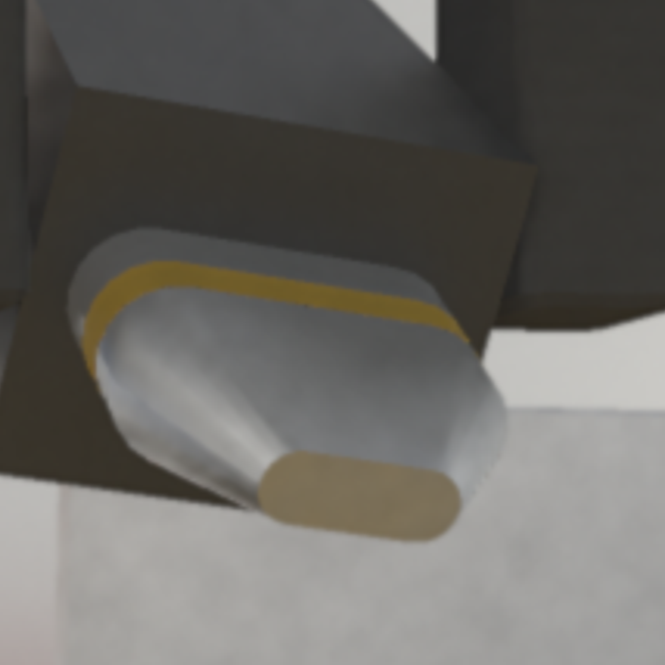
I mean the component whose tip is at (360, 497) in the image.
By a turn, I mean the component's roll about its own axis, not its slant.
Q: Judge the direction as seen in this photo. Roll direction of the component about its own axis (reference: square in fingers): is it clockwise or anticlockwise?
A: Clockwise
